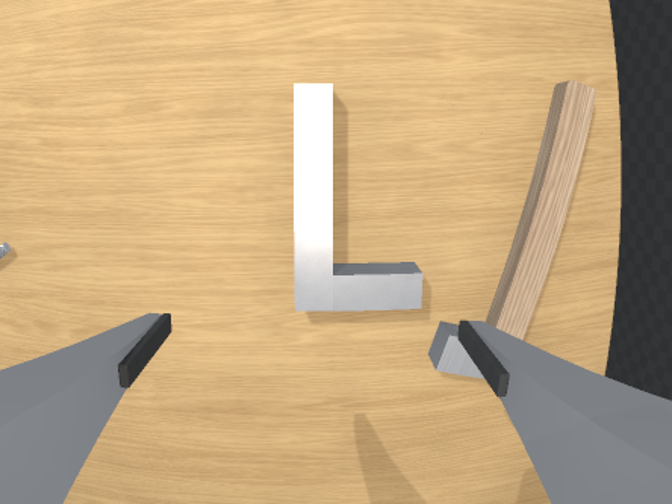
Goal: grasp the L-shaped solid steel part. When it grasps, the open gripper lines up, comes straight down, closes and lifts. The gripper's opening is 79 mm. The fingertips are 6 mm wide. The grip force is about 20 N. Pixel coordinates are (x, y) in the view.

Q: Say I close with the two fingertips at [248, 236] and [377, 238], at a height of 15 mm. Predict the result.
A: It's held firmly, and lifts cleanly.
